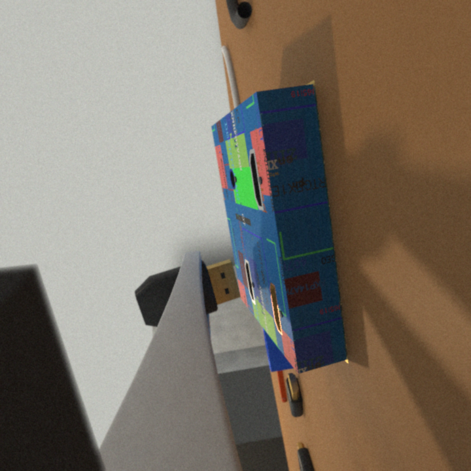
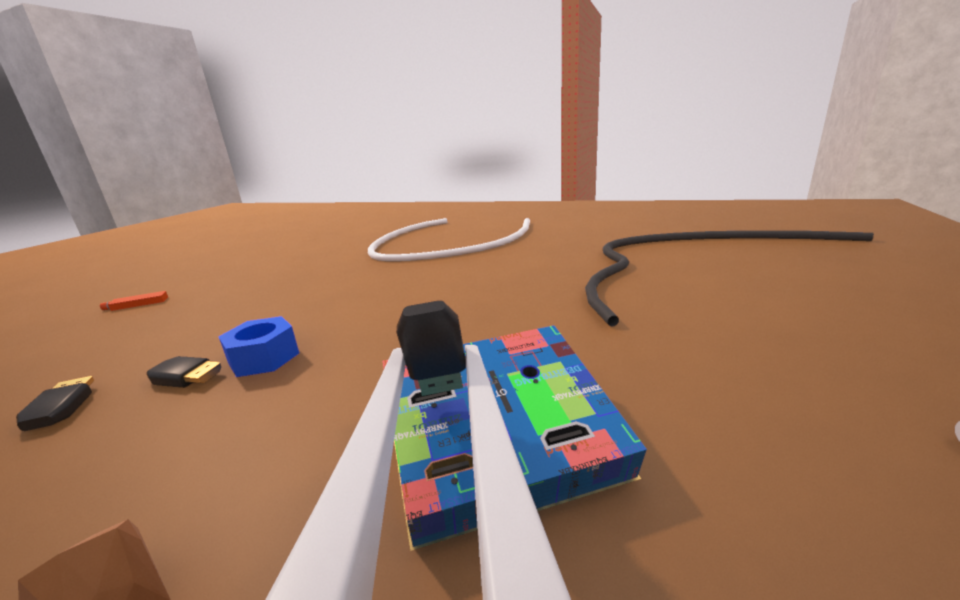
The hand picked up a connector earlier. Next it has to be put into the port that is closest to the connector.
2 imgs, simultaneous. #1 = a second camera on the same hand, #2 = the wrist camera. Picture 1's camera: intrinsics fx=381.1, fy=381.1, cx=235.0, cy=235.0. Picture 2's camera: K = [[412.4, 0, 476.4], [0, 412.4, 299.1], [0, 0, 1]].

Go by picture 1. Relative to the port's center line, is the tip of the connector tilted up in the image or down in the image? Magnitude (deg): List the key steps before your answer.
Tip at (234, 277)
30 mm back along its center line: (151, 304)
If it were straight, that would be at (149, 296)
The difference has a component of 7.9 px down in the image
At about 2.97 px/mm, that's 7.9 / 2.97 = 2.7 mm
Its back end leans asin(2.7 / 30) = 5° that way, so its tip points up in the image
So: up, 5°
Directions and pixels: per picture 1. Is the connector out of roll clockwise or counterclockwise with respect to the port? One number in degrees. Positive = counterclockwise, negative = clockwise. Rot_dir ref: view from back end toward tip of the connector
-8
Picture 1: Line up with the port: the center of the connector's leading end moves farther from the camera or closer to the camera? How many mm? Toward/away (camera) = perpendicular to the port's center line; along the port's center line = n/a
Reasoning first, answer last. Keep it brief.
Picture 1: tip at (234, 277), port at (249, 280)
Picture 2: tip at (442, 387), port at (431, 394)
Let g be the gap along the axis, d the offset away from picture 1's camera, and s the offset downward in picture 1
s ≈ -2.5 mm
In picture 1 it looks 4.7 mm out along the axis: 0.98 g + 0.2 d = 4.7
In picture 2 it looks 1.8 mm out along the axis: 0.69 g + 0.66 d - 0.29 s = 1.8
Solving: g = 5.7 mm, d = -4.3 mm
So: farther, 4.3 mm
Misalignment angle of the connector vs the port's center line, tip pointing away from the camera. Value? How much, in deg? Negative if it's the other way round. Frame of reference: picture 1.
-2
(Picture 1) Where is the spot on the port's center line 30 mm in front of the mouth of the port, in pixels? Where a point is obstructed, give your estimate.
(168, 300)
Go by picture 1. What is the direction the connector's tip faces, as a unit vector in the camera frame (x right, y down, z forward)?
[0.94, -0.29, 0.17]
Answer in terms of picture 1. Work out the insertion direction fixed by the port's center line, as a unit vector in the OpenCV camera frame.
[0.96, -0.20, 0.19]
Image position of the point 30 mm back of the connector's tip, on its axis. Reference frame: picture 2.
(426, 318)
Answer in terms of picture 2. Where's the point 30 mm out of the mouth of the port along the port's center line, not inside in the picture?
(422, 327)
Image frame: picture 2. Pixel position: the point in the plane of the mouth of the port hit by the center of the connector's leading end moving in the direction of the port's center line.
(443, 399)
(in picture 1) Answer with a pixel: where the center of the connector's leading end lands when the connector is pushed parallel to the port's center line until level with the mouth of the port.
(250, 273)
